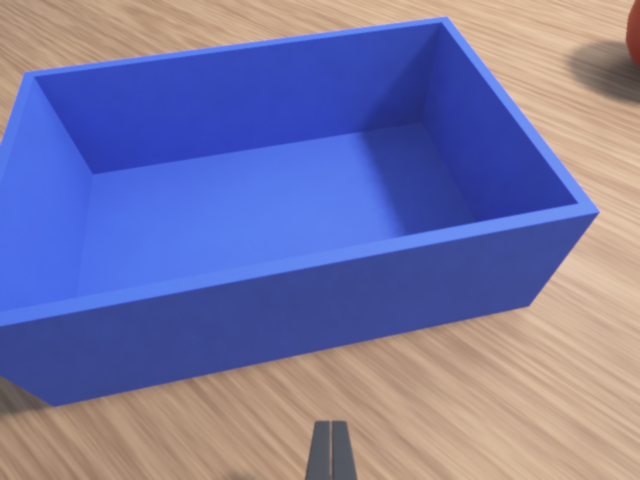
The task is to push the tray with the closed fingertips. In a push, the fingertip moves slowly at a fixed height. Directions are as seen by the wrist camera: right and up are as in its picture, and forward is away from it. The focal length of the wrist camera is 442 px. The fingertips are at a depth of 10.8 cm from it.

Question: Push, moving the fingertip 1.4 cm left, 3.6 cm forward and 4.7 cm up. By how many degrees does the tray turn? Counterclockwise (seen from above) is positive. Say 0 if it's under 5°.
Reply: 0
